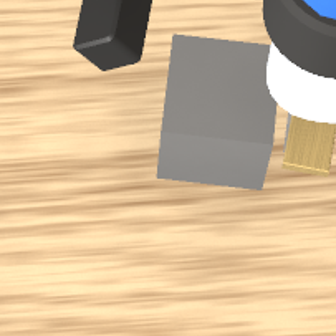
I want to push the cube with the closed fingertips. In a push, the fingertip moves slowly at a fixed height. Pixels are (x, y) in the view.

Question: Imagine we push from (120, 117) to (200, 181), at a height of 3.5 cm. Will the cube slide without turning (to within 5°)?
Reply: No.
